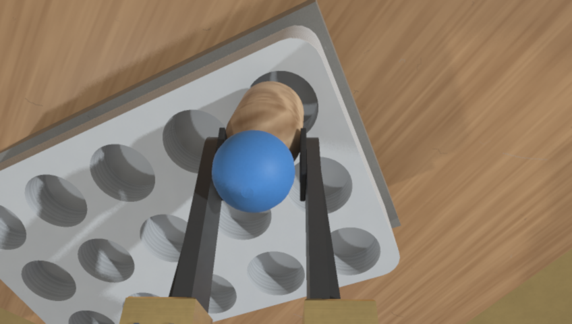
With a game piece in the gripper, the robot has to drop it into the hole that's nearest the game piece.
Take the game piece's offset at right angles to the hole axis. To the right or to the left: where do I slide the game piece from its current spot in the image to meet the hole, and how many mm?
To the right, 3.4 mm

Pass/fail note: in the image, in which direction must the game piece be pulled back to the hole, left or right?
Right

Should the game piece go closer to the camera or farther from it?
Closer

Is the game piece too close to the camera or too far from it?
Too far

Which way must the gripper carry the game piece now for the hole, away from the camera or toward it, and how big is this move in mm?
Toward the camera, 1.2 mm.
